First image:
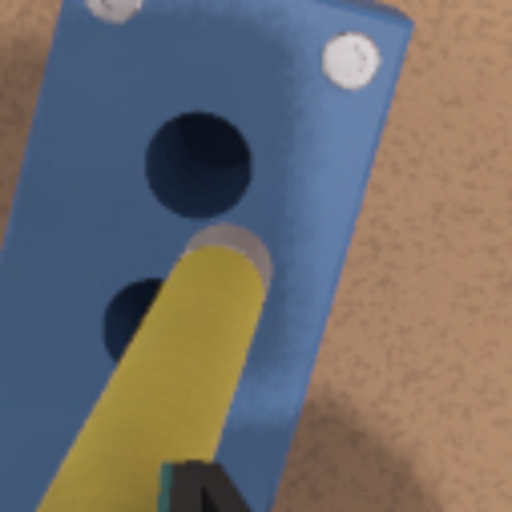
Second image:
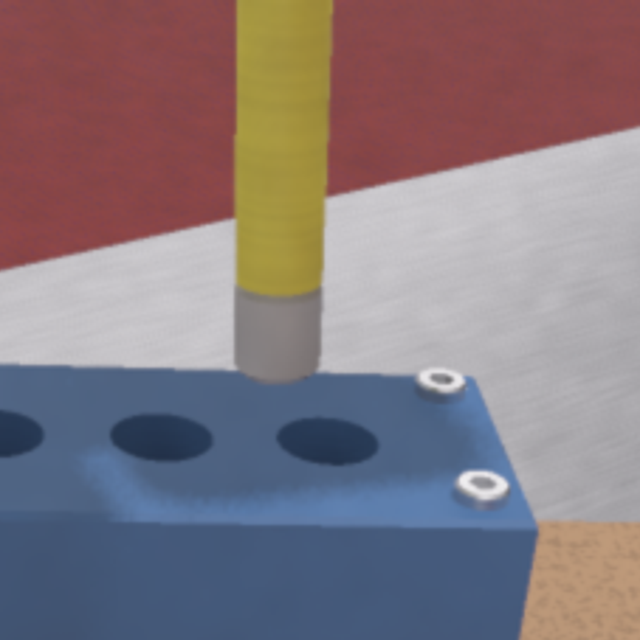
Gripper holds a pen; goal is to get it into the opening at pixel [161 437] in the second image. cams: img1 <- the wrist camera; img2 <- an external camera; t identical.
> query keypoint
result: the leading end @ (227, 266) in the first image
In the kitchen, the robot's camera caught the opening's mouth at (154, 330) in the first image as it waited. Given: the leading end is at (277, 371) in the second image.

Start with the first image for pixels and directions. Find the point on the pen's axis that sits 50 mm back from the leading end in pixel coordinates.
(154, 431)

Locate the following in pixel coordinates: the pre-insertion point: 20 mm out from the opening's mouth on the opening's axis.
(133, 376)

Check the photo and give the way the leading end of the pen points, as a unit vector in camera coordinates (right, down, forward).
[0.08, -0.28, 0.96]

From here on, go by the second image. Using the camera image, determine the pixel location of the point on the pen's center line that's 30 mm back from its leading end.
(282, 97)

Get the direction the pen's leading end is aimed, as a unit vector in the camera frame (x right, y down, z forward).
[-0.01, 0.85, 0.53]

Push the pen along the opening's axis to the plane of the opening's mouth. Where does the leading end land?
(268, 464)

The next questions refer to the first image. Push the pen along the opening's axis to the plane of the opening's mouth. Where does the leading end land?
(233, 246)

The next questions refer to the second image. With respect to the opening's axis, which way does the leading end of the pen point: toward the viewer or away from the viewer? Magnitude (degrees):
Toward, 1°

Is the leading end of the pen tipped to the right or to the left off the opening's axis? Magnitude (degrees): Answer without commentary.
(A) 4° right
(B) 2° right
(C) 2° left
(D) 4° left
A

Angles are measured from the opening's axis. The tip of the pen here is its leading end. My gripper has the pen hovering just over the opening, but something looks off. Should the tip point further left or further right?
Further left.

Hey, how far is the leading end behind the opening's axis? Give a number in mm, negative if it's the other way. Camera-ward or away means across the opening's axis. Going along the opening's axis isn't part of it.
-4
